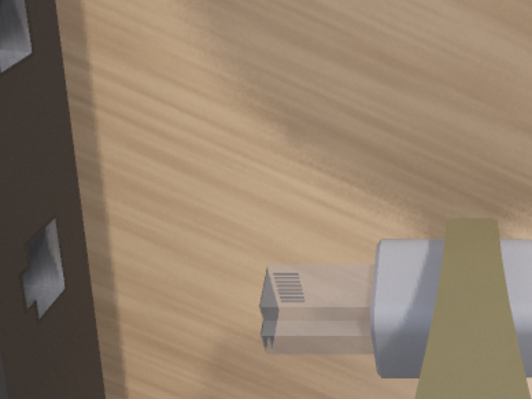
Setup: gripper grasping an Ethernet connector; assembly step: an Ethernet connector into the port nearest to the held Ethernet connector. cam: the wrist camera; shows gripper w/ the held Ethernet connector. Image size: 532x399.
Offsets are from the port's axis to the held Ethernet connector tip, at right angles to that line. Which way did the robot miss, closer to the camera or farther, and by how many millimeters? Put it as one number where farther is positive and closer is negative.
+1.8 mm

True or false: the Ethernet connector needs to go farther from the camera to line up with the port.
False

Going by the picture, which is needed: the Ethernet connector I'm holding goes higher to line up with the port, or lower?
higher

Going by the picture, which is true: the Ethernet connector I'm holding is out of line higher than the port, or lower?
lower

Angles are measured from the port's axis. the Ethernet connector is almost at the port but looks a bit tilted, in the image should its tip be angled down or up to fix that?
its tip should be angled up.

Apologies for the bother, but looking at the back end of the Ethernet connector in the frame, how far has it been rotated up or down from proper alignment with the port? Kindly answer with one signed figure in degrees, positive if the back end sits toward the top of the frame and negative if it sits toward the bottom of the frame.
+5°

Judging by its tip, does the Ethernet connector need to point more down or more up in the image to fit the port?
up
